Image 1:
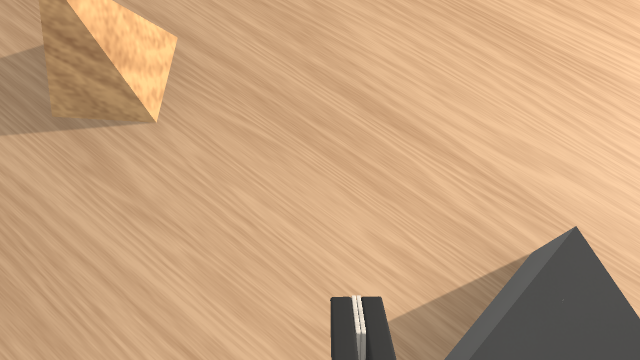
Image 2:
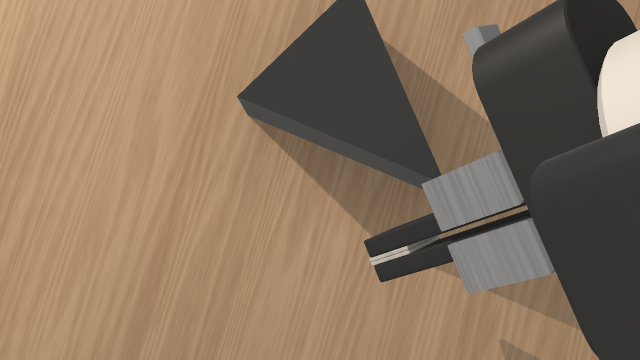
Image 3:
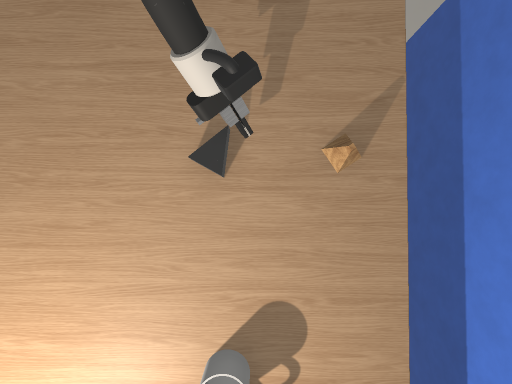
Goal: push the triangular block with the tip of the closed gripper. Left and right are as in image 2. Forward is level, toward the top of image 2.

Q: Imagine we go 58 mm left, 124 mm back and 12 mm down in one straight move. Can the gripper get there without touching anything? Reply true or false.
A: true
